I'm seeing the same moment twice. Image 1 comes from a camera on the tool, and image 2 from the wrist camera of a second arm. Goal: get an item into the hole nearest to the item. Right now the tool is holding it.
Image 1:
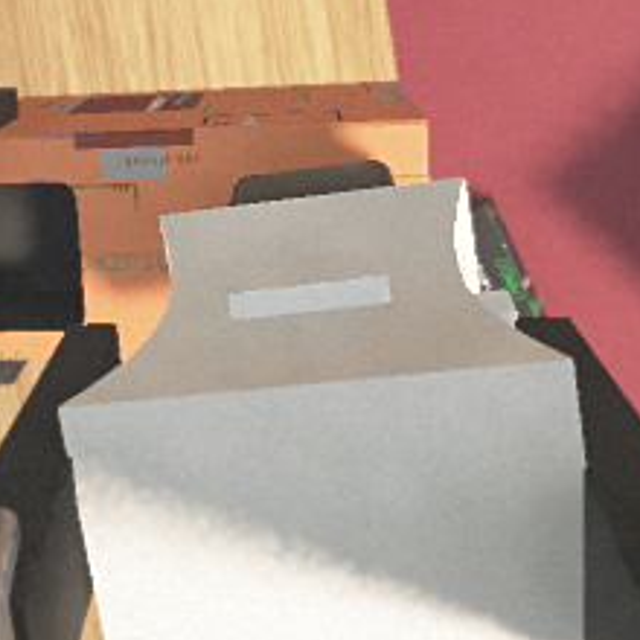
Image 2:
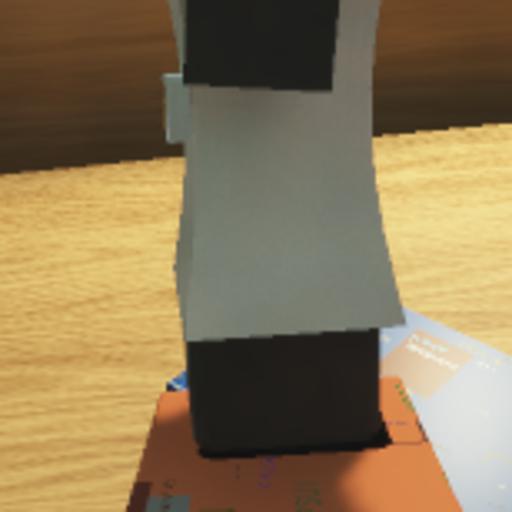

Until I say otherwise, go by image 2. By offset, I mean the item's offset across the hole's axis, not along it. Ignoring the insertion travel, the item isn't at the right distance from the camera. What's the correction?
Bring it closer to the camera.

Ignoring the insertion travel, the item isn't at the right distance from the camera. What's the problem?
It's too far from the camera.

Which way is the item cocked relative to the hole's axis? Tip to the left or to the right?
Left

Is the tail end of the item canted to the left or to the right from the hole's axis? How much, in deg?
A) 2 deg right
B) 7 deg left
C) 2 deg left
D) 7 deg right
A

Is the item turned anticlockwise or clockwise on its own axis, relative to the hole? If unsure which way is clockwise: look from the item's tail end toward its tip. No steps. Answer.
Anticlockwise

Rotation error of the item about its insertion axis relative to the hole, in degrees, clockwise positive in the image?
-6

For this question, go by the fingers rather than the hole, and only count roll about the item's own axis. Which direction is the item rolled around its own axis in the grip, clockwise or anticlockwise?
Anticlockwise
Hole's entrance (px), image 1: (315, 251)
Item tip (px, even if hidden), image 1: (321, 241)
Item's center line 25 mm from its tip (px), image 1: (322, 303)
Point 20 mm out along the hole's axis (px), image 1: (318, 295)
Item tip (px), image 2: (277, 414)
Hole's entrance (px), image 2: (291, 421)
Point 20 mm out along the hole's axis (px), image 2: (282, 296)
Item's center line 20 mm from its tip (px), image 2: (273, 290)
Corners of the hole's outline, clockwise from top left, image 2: (206, 398), (372, 387), (395, 449), (196, 461)
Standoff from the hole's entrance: 0.9 mm
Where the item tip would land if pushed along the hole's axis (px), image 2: (278, 419)
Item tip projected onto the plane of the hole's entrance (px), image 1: (321, 240)
